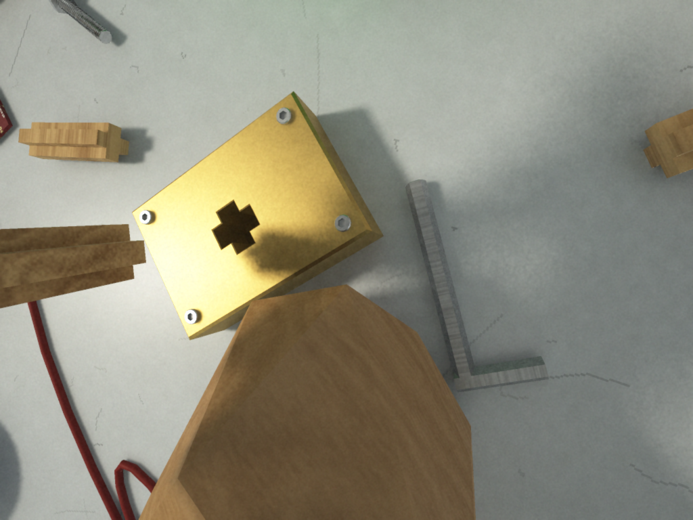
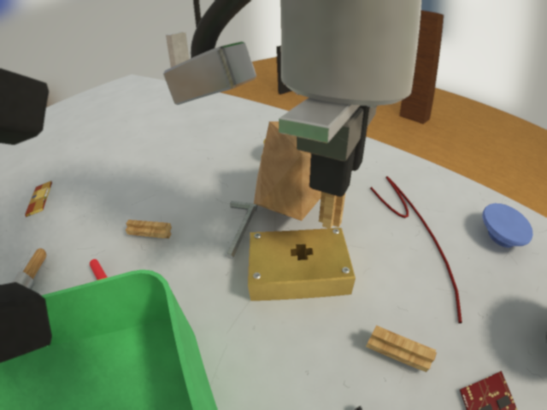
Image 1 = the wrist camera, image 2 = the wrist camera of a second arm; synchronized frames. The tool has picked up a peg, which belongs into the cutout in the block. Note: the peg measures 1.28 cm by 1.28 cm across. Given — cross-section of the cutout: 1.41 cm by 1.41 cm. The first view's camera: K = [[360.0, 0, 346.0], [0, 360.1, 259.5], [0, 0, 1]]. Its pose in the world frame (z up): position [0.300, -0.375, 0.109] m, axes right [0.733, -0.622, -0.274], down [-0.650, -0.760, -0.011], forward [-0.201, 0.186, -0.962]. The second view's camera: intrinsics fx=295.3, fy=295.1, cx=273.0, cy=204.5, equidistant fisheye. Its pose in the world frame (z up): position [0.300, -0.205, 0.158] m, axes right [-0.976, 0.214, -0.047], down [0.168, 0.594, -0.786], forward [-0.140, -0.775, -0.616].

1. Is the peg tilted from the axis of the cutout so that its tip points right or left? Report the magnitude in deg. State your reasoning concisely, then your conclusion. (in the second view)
Tip at (330, 222)
10 mm back along its center line: (331, 207)
If it were straight, that would be at (331, 209)
The difference has a component of 0.5 px right
At about 1.74 px/mm, that's 0.5 / 1.74 = 0.3 mm
Its tail end leans asin(0.3 / 10) = 2° that way, so its tip points left
So: Left, 2°

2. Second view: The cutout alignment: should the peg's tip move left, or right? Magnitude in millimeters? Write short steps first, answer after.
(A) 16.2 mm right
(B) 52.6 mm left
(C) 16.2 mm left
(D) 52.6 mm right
Tip at (330, 222), cutout at (301, 251)
Gap along the axis ≈ 24.1 mm
Pushed straight in, it lands at (326, 250)
Its miss has a component of 25.1 px right
Scale that way ≈ 1.55 px/mm
Offset = 25.1 / 1.55 = 16.2 mm
So: C

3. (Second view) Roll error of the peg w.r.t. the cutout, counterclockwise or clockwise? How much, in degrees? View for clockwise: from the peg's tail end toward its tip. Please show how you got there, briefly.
Across its tip, its midline runs from (319, 219) to (340, 225)
Matched to the cutout, that would run from (319, 222) to (340, 222)
So it's rolled about 30° clockwise
So: Clockwise, 30°

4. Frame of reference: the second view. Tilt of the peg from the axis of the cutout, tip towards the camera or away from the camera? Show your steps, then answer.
Tip at (330, 222)
10 mm back along its center line: (331, 207)
If it were straight, that would be at (331, 209)
The difference has a component of 1.5 px away from the camera
At about 1.1 px/mm, that's 1.5 / 1.1 = 1.4 mm
Its tail end leans asin(1.4 / 10) = 8° that way, so its tip points towards the camera
So: Towards

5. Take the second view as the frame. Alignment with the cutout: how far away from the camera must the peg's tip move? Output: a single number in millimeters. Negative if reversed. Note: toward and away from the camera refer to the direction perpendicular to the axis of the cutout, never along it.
-2.6

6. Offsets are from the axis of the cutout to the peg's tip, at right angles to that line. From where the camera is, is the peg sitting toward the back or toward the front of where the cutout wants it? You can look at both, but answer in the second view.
back

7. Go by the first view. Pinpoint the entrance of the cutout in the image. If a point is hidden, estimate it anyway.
(235, 227)

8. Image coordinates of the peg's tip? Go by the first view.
(122, 251)

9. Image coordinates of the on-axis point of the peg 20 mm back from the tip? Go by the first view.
(29, 263)

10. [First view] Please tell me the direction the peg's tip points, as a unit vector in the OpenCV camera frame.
[0.25, -0.13, 0.96]

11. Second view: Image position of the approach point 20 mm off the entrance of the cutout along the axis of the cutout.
(302, 228)

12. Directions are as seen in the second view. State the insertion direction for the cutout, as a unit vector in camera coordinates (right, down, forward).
[0.05, 0.79, 0.62]

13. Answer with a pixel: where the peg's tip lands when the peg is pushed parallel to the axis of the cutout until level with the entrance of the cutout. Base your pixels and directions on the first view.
(192, 254)

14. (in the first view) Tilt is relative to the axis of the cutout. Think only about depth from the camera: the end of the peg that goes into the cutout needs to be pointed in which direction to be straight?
Toward the camera

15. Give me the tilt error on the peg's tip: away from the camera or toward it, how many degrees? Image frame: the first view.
Away from the camera, 2°
